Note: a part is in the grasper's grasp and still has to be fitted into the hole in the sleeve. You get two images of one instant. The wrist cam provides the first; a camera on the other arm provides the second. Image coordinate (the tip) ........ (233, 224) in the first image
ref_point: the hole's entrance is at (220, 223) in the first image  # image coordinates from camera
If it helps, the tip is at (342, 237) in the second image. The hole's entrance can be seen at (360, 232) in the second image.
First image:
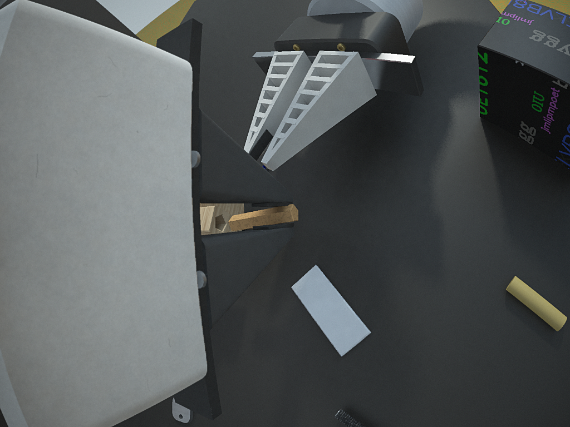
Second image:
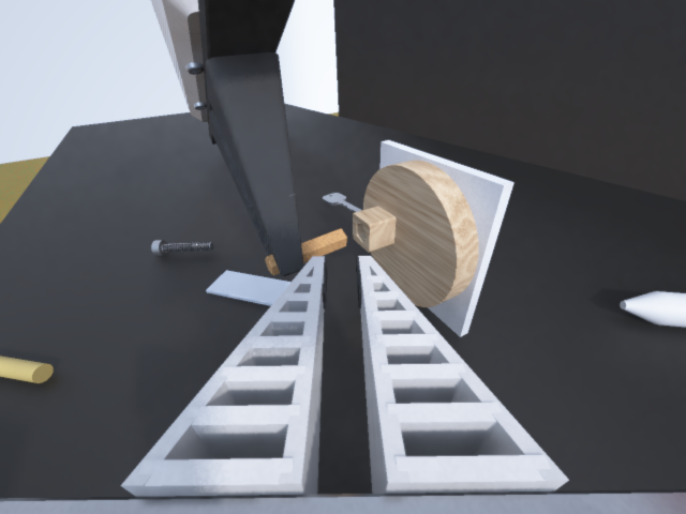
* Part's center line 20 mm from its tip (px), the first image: (264, 218)
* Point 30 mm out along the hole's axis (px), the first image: (264, 219)
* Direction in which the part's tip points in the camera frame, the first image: [-0.87, 0.16, 0.46]
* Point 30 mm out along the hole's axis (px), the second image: (303, 250)
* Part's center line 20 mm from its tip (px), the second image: (305, 251)
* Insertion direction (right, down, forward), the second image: [0.88, -0.30, 0.36]
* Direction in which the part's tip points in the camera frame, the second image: [0.83, -0.36, 0.43]
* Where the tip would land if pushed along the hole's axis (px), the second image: (359, 231)
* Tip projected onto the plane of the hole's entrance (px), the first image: (220, 224)

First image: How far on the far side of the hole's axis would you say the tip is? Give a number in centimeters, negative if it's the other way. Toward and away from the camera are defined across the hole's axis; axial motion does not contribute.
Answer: 0.0

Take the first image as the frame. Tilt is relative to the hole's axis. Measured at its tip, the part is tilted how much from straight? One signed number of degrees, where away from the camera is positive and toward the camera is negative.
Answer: -2.7°

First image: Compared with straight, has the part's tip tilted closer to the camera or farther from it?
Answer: Closer to the camera.

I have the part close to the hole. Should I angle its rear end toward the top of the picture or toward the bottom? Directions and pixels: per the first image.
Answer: Bottom

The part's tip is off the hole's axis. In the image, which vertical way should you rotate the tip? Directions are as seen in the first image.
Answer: Up

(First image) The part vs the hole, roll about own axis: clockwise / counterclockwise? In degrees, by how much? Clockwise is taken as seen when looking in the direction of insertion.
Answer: 23.7° counterclockwise

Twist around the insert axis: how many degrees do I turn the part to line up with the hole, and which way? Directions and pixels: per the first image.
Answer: 23.7°, clockwise

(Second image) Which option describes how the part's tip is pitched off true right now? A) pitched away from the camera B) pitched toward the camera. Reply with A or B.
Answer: A

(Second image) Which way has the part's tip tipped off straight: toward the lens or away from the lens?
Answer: Away from the lens, by 4.3°.
